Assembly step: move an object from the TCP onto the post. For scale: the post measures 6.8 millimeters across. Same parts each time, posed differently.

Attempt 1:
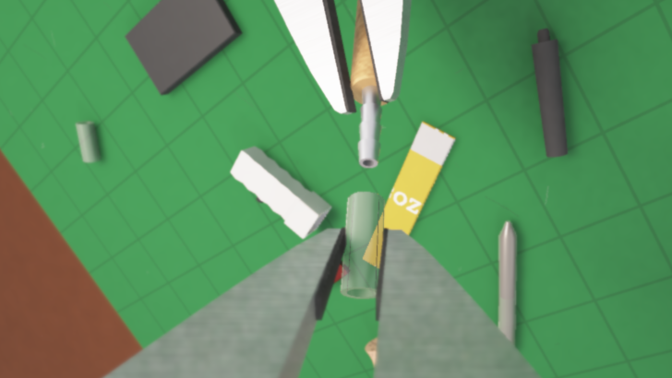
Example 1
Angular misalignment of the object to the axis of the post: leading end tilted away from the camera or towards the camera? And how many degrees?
0.0°

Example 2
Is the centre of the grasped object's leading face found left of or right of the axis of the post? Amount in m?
0.000 m

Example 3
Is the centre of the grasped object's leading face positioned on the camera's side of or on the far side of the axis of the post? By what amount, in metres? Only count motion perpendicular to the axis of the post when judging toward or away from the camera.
0.000 m

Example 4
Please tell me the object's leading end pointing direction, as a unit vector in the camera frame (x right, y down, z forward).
[0.01, -0.88, 0.47]

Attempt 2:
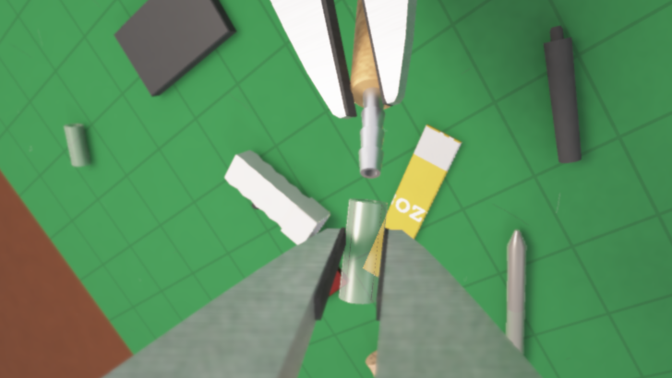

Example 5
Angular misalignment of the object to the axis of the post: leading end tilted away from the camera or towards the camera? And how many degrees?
32.3° towards

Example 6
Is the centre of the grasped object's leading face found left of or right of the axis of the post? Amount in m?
0.000 m

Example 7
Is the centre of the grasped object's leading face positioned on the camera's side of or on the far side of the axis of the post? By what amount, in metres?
0.004 m to the far side

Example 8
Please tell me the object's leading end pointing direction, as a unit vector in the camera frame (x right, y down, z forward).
[0.11, -0.99, -0.07]

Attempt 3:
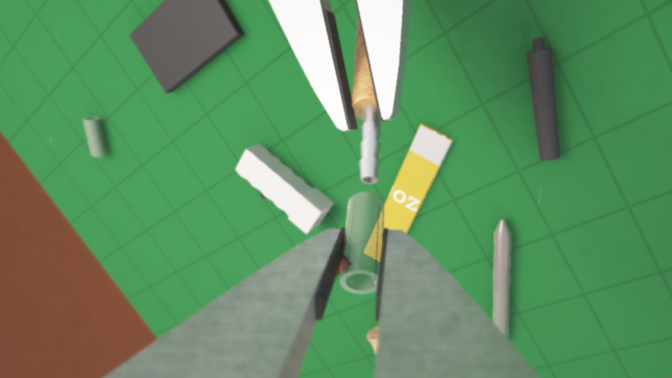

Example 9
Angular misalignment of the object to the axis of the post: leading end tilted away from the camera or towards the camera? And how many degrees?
19.2° away

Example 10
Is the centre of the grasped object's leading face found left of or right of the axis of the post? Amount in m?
0.000 m

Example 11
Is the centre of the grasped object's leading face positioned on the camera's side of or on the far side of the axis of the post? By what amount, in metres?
0.008 m to the camera's side

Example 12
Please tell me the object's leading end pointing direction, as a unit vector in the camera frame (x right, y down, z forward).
[-0.01, -0.72, 0.69]

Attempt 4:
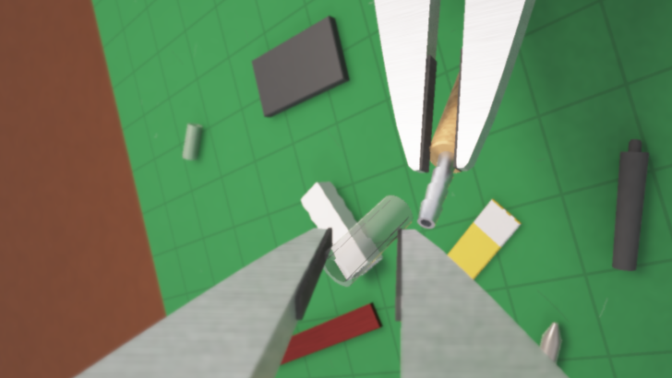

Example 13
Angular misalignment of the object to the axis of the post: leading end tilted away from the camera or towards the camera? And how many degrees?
5.7° away

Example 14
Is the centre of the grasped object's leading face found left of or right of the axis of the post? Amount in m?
0.009 m left

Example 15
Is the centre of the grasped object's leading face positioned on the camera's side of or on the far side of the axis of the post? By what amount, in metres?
0.004 m to the camera's side

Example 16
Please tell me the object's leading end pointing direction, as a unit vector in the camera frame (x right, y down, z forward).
[0.57, -0.56, 0.60]

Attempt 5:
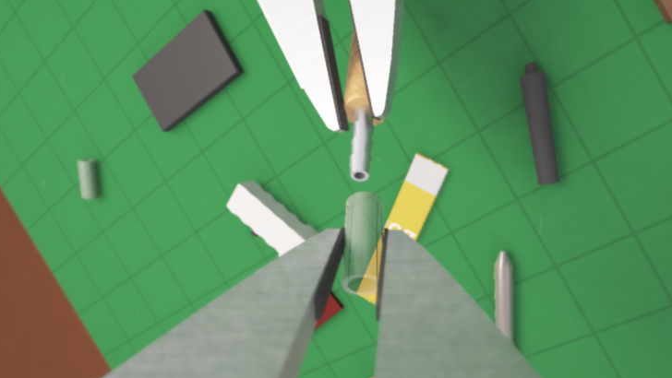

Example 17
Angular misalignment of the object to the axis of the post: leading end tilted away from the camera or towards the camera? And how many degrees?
6.0° away

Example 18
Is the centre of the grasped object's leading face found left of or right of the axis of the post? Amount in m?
0.002 m right

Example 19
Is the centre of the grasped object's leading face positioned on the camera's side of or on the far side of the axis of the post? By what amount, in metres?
0.000 m

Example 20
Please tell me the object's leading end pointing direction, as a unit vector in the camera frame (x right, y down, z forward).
[-0.04, -0.76, 0.65]
